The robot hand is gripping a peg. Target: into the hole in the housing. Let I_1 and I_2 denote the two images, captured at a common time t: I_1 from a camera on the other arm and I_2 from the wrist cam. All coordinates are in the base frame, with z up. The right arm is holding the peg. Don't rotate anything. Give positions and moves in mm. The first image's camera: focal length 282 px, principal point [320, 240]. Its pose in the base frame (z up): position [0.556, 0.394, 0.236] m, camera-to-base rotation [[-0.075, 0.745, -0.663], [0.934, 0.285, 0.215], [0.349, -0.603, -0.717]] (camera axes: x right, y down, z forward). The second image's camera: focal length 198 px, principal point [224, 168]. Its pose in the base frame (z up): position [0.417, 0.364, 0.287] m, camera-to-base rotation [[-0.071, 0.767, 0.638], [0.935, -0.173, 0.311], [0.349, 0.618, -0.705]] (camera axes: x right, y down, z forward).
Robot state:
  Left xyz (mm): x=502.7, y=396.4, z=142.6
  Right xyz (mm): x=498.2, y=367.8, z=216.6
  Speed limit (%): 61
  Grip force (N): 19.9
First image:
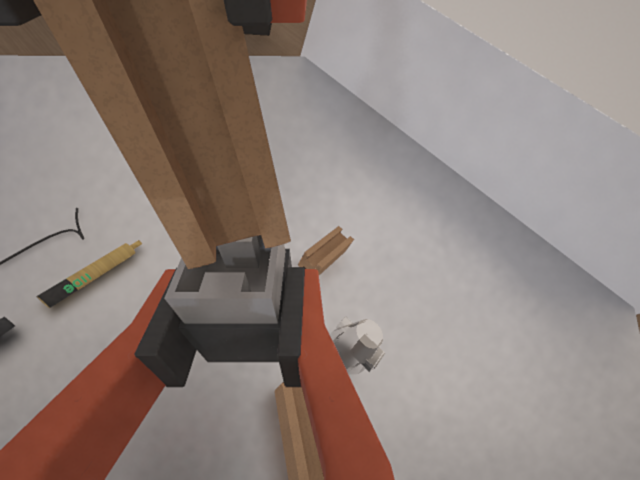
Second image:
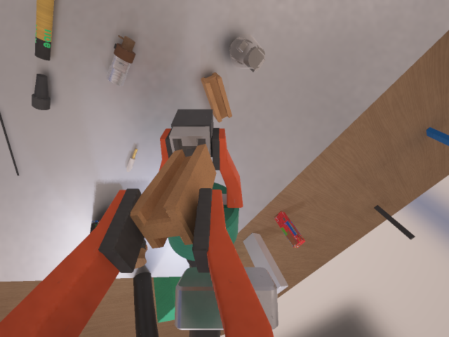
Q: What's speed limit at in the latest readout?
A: 61%
